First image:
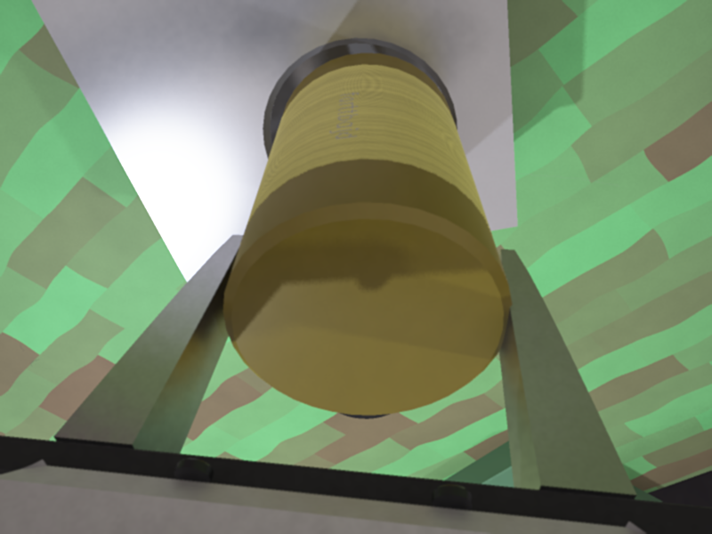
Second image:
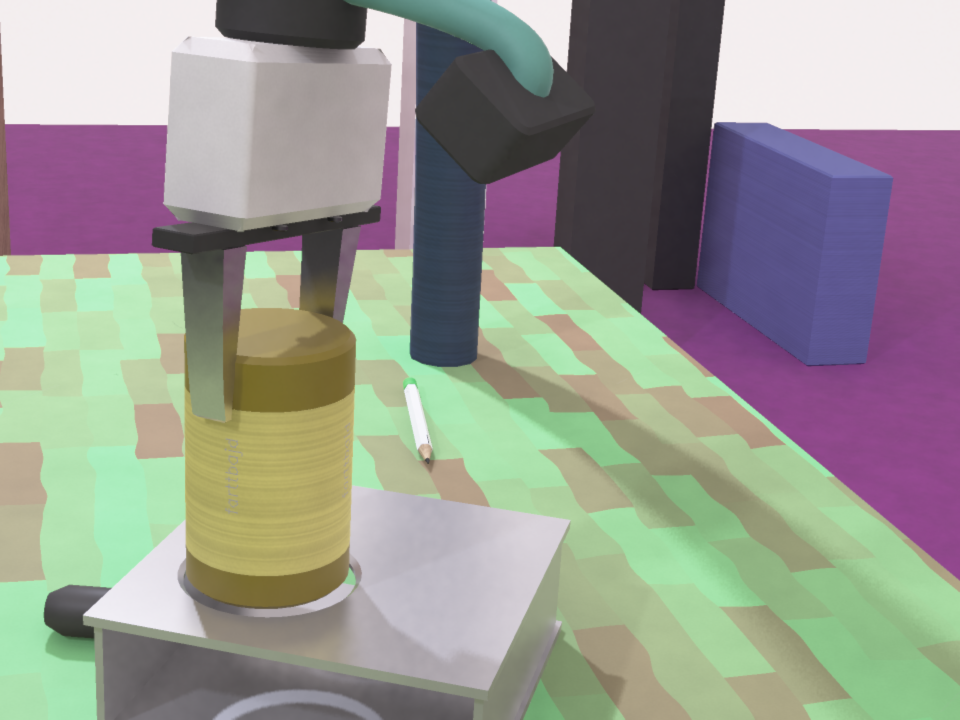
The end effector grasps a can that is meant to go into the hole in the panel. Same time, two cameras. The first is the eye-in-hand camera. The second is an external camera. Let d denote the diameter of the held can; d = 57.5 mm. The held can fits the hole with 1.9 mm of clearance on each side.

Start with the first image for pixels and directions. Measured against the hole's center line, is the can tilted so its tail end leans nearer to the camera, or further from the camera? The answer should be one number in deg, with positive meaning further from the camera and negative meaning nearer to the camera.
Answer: 0.0

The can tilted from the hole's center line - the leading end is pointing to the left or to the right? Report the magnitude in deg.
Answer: 0.0°
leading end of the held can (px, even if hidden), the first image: [366, 140]
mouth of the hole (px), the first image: [360, 140]
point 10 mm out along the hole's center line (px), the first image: [359, 153]
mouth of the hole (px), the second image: [270, 572]
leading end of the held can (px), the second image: [267, 572]
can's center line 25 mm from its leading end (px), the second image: [268, 508]
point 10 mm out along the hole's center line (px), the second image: [270, 547]
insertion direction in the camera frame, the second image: [-0.06, 0.94, 0.33]
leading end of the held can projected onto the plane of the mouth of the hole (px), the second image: [267, 575]
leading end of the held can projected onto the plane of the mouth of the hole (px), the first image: [366, 138]
